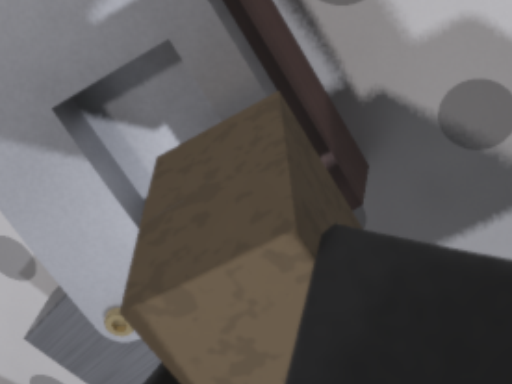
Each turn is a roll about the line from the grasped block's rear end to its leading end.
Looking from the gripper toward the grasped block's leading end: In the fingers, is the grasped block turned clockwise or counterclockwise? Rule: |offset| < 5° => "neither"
Clockwise
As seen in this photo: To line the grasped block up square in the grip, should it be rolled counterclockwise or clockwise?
Counterclockwise
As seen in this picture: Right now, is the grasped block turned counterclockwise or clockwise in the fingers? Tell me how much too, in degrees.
14° clockwise
